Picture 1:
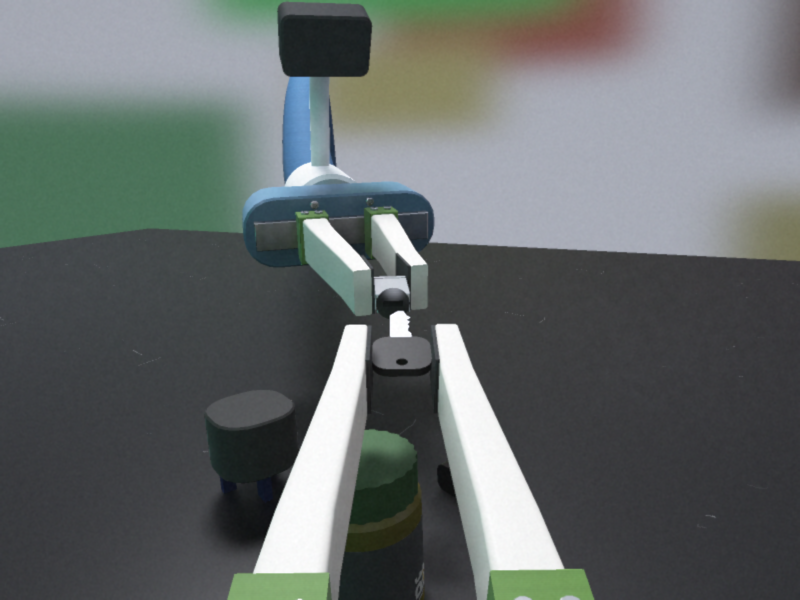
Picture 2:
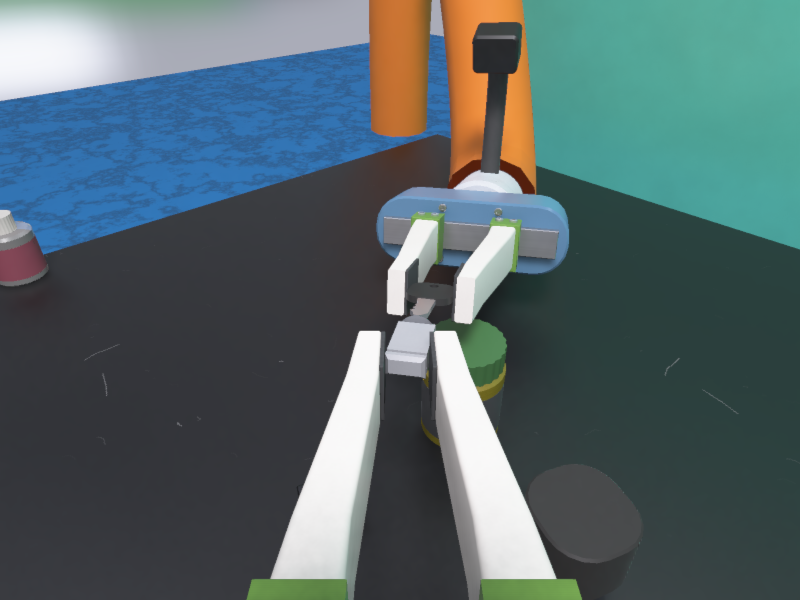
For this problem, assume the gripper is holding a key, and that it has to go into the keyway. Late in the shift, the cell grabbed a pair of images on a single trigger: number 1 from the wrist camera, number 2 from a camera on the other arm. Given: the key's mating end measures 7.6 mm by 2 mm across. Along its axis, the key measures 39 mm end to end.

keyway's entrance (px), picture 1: [392, 303]
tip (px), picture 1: [400, 314]
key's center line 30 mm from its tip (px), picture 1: [401, 357]
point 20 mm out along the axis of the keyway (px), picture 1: [396, 323]
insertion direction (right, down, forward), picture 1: [-0.07, -0.35, 0.93]
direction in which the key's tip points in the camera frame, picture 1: [-0.01, -0.47, 0.88]
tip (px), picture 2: [416, 317]
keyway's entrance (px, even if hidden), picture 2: [416, 331]
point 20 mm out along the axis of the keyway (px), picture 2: [425, 307]
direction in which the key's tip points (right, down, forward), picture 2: [-0.25, 0.33, -0.91]
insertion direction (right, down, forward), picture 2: [-0.20, 0.45, -0.87]
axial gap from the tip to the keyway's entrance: 11.0 mm
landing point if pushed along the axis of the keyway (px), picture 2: [411, 331]
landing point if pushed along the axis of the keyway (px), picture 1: [398, 303]
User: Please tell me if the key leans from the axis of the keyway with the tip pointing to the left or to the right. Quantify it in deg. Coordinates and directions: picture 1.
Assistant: right, 5°
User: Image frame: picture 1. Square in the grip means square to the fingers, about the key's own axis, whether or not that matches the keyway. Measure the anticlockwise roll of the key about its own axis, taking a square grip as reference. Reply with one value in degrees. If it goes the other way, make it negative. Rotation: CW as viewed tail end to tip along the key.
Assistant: 0
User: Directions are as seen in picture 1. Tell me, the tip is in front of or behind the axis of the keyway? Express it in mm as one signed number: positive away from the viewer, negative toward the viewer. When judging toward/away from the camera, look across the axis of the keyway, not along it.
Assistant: +0.4
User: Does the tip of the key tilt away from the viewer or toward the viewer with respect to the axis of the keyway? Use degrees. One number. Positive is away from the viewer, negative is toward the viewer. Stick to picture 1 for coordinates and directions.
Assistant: -6
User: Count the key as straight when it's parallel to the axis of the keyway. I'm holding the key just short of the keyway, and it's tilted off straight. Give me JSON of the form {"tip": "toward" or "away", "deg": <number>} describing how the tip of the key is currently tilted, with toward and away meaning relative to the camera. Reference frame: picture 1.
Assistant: {"tip": "toward", "deg": 6}
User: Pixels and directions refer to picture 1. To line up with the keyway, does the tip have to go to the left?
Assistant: yes
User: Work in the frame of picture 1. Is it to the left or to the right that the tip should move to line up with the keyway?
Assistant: left
